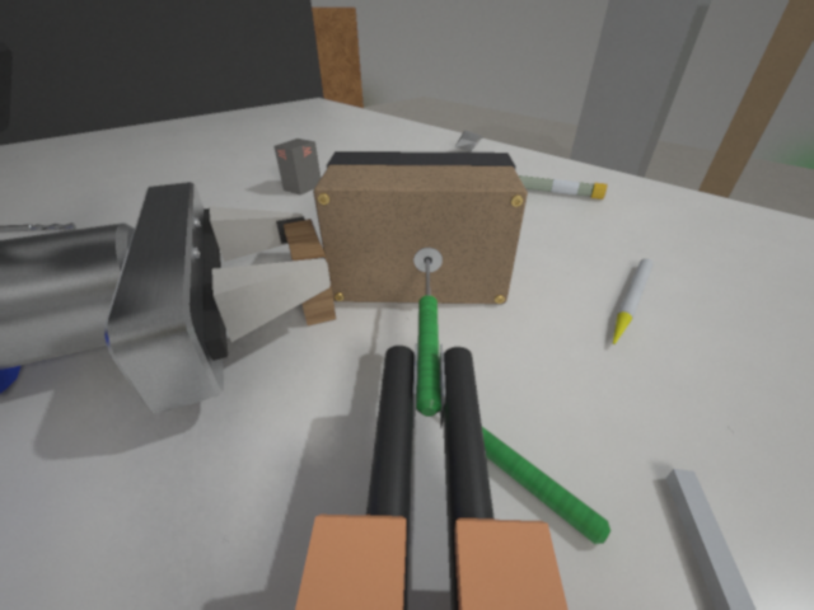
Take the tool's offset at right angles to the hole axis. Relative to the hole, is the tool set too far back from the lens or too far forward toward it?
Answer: Too far forward toward the lens, 1.5 mm.

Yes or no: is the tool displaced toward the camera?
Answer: Yes
